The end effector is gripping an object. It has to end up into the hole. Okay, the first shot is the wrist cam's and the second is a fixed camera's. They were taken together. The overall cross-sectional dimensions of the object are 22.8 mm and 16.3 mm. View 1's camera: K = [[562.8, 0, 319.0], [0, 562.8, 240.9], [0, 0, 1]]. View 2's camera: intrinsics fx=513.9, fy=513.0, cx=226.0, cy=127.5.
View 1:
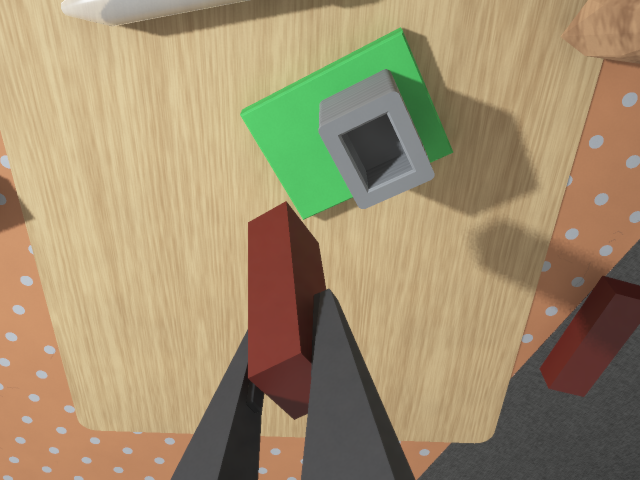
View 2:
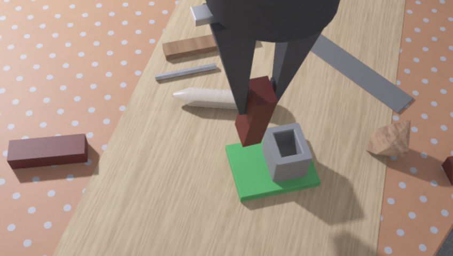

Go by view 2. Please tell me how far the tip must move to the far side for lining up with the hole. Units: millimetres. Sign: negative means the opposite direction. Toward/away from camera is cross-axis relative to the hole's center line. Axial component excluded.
17.9

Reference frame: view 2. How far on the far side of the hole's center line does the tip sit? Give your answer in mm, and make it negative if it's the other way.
-17.9

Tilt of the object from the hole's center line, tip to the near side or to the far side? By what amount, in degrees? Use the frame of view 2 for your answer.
Far side, 6 degrees

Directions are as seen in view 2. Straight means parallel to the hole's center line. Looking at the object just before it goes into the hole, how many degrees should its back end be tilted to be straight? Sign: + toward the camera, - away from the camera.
-6°

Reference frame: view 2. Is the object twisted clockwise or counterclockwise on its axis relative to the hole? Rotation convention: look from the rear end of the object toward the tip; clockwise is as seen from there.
Counterclockwise

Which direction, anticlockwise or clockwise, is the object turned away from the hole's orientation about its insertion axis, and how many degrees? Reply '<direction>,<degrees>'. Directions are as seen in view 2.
anticlockwise,4

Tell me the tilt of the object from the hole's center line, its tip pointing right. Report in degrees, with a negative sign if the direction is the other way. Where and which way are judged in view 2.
-6

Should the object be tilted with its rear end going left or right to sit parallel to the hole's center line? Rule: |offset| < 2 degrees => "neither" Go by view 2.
Left

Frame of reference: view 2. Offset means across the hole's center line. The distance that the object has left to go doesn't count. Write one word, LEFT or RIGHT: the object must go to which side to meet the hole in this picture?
RIGHT

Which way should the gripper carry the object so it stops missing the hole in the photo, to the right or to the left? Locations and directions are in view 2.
It should carry it to the right.
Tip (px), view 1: (284, 232)
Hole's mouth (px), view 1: (377, 153)
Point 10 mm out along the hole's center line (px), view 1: (379, 163)
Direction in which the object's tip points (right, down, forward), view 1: [-0.10, -0.60, 0.79]
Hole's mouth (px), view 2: (288, 143)
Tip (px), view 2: (247, 133)
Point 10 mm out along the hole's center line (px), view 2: (289, 136)
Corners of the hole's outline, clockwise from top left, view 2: (273, 133), (293, 129), (302, 152), (282, 156)
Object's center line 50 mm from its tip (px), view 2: (257, 104)
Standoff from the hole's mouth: 29.4 mm
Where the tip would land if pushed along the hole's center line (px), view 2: (245, 151)
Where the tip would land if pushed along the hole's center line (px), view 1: (288, 196)
